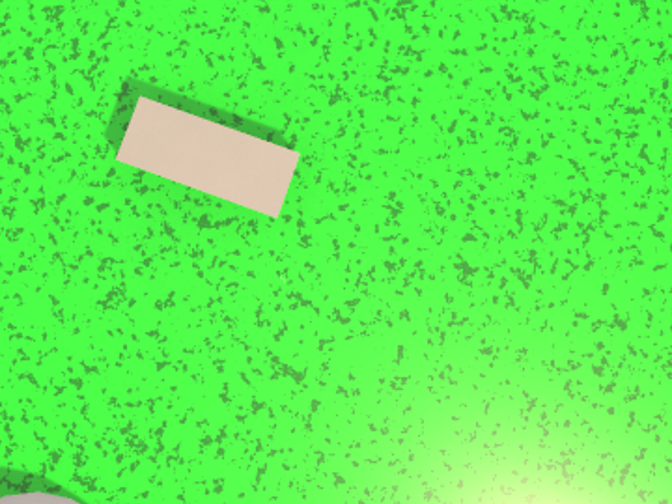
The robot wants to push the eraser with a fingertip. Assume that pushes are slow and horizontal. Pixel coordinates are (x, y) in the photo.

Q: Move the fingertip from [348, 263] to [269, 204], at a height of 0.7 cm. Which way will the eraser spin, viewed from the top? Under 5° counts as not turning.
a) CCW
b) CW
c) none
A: c
